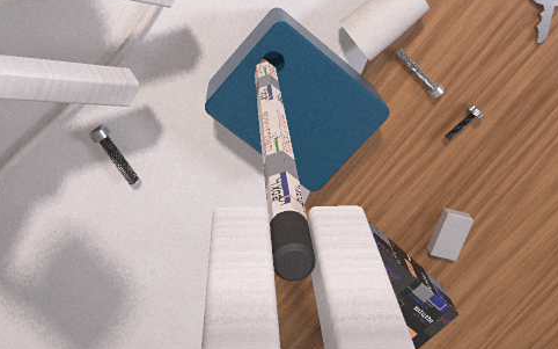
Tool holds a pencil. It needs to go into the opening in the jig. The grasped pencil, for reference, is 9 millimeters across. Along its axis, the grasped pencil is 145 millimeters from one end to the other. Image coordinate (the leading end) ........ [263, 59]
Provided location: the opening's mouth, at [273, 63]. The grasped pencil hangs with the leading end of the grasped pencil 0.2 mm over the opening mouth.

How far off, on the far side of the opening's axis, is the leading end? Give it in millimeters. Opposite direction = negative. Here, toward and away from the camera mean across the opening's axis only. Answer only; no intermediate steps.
-2.5
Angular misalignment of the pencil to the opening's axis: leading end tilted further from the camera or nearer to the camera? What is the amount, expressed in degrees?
Nearer, 0.1 degrees
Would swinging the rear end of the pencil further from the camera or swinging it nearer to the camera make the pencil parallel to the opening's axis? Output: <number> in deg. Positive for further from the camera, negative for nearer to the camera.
-0.1
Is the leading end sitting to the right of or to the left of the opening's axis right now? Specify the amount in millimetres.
Left, 4.0 mm
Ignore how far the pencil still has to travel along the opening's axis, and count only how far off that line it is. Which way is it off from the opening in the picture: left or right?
Left
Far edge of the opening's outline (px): [274, 74]
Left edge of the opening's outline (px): [261, 65]
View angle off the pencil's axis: 16.8 degrees
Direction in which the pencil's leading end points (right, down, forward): [-0.06, -0.29, 0.96]
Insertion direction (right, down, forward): [-0.06, -0.29, 0.96]
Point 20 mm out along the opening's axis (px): [275, 77]
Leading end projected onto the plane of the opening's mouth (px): [263, 59]
